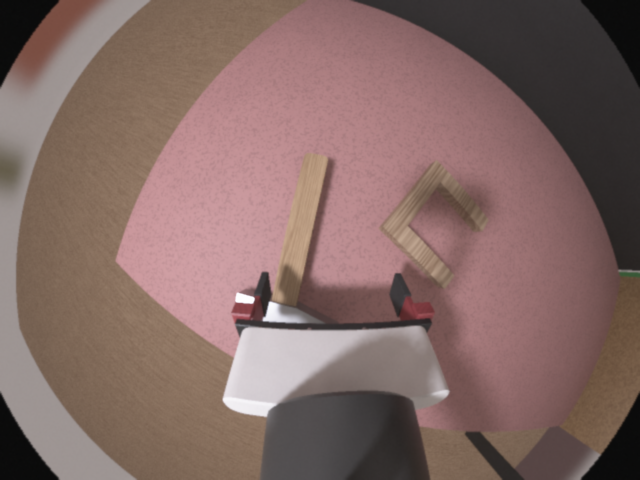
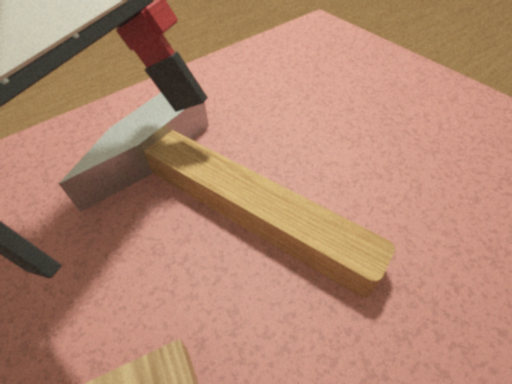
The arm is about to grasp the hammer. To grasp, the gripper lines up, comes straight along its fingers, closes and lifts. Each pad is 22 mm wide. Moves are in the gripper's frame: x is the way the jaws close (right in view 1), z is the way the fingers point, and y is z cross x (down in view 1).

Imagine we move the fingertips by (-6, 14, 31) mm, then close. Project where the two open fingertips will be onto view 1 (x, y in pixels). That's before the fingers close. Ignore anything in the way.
(271, 274) and (375, 276)

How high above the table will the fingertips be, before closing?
14 mm

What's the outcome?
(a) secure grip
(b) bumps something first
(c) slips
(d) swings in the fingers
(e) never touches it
a

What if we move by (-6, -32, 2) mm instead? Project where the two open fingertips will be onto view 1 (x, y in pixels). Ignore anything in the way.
(259, 249) and (391, 251)

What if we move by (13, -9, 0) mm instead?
(284, 275) and (407, 275)
